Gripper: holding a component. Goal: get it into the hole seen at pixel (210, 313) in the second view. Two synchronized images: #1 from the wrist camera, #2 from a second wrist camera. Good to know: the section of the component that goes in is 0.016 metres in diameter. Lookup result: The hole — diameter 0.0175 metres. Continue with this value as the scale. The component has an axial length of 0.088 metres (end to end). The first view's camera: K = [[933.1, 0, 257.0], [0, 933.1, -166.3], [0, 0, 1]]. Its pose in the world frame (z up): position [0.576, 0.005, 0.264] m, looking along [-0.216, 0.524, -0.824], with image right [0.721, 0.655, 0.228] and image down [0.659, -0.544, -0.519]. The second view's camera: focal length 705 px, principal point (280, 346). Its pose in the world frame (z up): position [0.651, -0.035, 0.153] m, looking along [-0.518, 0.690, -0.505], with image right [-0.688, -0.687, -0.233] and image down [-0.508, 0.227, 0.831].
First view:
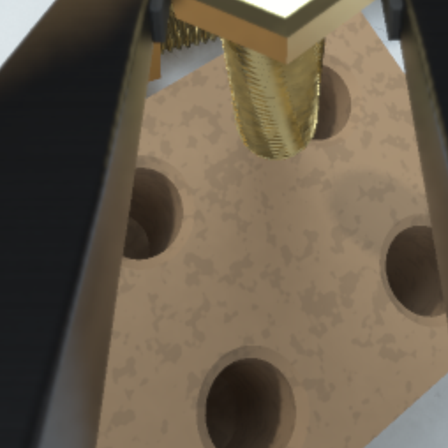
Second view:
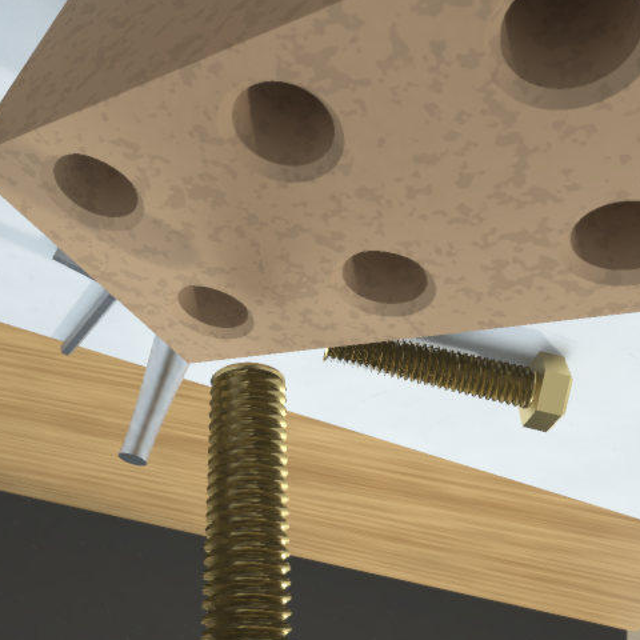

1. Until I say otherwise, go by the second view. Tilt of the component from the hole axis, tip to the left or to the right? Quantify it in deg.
left, 14 deg
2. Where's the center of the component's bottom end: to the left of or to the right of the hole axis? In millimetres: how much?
right, 12.5 mm
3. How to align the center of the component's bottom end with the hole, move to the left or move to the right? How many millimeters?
left, 12.5 mm
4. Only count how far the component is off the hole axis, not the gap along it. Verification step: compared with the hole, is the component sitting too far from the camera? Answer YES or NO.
NO
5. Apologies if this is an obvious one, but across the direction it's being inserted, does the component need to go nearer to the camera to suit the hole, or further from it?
further
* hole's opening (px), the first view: (316, 97)
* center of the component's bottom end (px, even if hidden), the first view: (275, 120)
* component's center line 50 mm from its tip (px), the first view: (273, 29)
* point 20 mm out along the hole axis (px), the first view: (343, 69)
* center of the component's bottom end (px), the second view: (248, 379)
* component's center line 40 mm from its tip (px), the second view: (246, 576)
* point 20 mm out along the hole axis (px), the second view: (185, 385)
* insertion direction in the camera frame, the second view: [0.23, -0.83, 0.50]
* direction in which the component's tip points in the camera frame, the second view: [-0.02, -0.86, 0.51]
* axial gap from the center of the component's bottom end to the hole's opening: 20.6 mm
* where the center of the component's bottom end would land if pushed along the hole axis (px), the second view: (272, 300)
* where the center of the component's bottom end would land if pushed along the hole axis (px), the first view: (251, 146)
